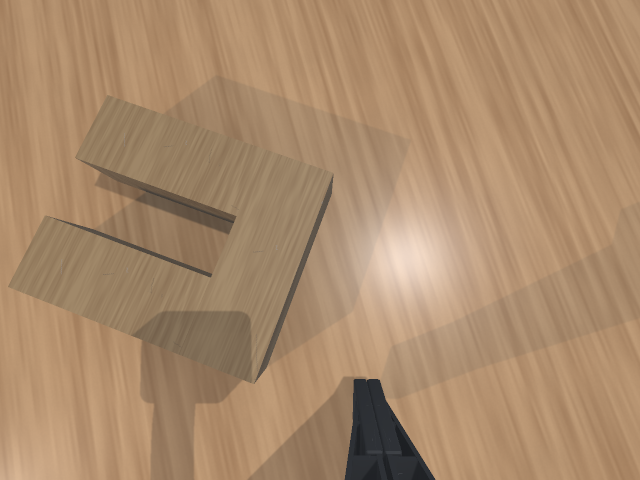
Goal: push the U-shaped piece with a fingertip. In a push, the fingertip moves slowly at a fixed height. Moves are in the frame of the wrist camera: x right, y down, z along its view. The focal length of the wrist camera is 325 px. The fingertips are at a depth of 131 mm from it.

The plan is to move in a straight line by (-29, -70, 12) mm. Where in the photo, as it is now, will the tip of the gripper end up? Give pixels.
(297, 226)

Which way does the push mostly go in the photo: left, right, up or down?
up

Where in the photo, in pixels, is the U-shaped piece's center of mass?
(197, 238)

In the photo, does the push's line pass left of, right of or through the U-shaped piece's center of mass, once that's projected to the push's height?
Right of it

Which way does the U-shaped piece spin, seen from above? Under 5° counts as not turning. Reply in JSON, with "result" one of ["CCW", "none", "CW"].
{"result": "CCW"}
